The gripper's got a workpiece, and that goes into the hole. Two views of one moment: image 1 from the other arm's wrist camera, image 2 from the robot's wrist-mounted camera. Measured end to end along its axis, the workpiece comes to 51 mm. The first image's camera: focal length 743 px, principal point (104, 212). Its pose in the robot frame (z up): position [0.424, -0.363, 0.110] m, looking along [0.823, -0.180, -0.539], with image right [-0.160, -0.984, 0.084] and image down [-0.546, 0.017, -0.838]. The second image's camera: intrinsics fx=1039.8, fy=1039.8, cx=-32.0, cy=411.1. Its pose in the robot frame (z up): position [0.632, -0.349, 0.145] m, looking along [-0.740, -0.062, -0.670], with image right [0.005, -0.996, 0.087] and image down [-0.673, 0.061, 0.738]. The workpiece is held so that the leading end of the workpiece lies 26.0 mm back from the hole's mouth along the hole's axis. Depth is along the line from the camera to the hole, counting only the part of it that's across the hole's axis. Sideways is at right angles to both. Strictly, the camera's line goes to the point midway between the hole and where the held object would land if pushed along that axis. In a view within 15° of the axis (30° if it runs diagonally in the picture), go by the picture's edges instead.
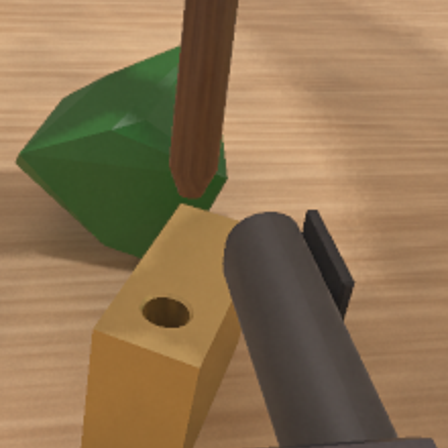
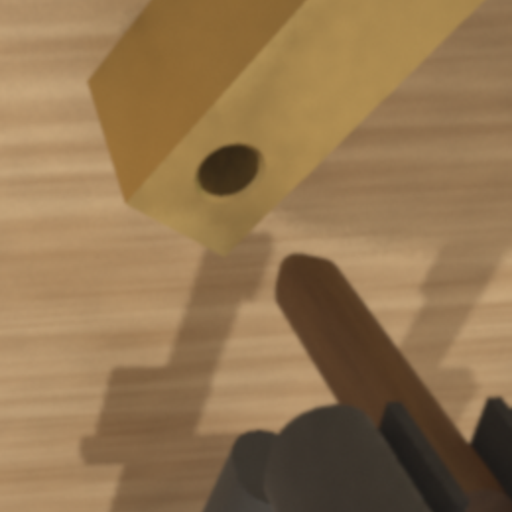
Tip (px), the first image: (190, 194)
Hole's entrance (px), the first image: (166, 309)
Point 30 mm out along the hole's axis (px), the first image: (188, 183)
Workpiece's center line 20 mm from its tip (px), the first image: (201, 90)
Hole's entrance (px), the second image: (229, 173)
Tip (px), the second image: (294, 266)
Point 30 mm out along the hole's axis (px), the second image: (285, 301)
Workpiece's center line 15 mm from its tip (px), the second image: (334, 325)
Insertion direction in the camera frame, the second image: [-0.09, -0.74, 0.67]
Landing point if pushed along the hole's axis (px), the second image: (244, 158)
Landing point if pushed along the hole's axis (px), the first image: (171, 300)

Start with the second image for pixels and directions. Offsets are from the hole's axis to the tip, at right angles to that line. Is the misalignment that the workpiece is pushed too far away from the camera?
No

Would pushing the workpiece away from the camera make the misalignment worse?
No

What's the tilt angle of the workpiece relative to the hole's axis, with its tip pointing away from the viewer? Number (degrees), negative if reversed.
+9

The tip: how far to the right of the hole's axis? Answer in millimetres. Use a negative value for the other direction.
+2.9

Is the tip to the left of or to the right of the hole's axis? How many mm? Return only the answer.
2.9 mm right
